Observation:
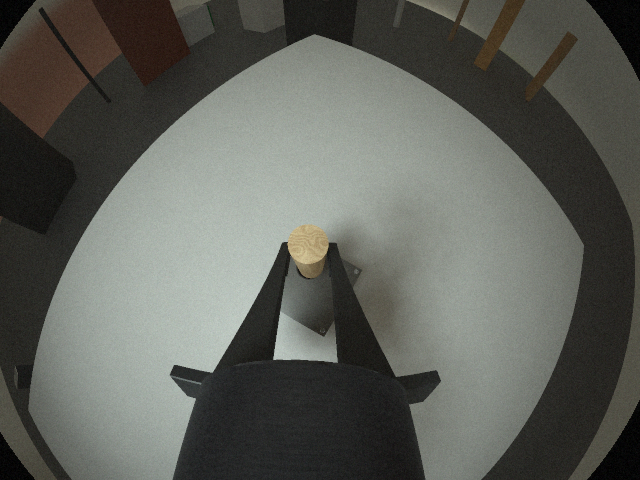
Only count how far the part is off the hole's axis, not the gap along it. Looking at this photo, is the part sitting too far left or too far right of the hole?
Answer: It's sitting too far right.
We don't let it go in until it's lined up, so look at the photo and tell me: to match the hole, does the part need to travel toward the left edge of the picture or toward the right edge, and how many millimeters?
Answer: Toward the left edge, 2.6 mm
